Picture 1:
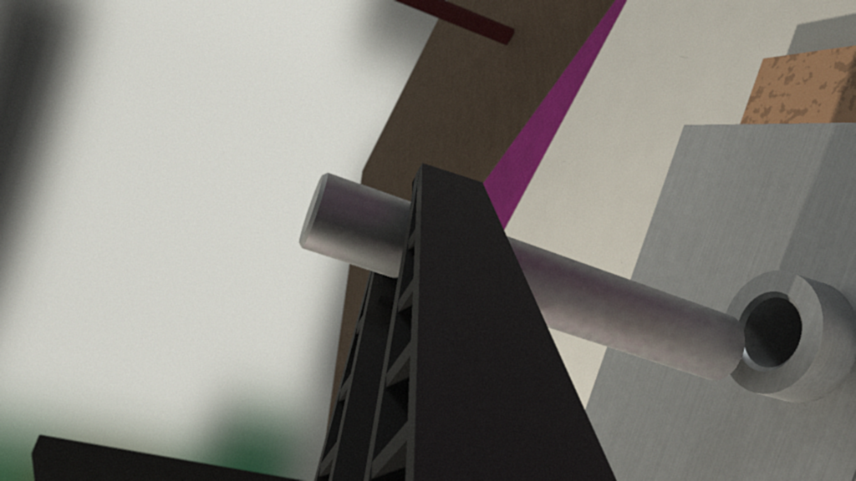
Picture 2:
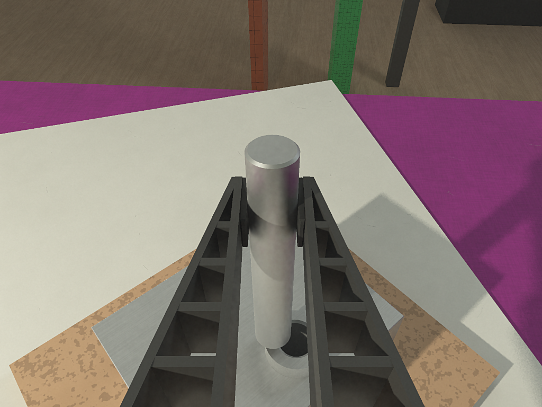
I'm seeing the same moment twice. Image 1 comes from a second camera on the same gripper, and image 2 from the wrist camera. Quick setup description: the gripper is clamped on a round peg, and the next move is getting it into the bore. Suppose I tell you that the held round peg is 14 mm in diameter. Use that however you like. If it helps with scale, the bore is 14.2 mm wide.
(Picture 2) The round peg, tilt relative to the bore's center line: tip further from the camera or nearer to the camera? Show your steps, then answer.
If it were straight, the round peg would be seen about 26° from end-on
It's seen about 30° from end-on
Its tail end leans 30 - 26 = 4° further from the camera, so its tip points nearer to the camera
Answer: Nearer
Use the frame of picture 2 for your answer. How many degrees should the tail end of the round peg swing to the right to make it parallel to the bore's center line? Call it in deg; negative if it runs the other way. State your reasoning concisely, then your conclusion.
Tip at [273, 333]
50 mm back along its center line: [272, 249]
If it were straight, that would be at [273, 257]
The difference has a component of 0.8 px to the left
At about 3.24 px/mm, that's 0.8 / 3.24 = 0.2 mm
Its tail end leans asin(0.2 / 50) = 0° that way
Answer: 0
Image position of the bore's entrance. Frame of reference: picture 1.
[767, 330]
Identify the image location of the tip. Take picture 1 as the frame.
[721, 348]
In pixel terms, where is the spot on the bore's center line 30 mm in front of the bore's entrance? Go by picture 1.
[642, 293]
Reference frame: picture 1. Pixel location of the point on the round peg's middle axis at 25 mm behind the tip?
[619, 313]
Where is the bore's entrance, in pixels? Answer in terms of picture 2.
[295, 338]
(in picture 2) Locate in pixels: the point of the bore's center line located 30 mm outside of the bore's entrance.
[299, 298]
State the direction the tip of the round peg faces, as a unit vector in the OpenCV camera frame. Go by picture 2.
[0.00, 0.72, 0.69]
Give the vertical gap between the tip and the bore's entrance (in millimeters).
3.3
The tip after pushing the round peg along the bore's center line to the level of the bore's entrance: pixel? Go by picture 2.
[273, 337]
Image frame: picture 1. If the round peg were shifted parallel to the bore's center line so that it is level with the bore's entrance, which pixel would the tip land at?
[734, 351]
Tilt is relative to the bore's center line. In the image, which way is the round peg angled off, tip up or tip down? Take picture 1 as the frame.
Tip down
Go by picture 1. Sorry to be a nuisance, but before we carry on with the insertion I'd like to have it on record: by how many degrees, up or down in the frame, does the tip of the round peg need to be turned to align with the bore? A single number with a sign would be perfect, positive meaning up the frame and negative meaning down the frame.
+2°
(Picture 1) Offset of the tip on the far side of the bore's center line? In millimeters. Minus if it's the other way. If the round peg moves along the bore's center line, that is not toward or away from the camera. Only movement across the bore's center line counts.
6.9
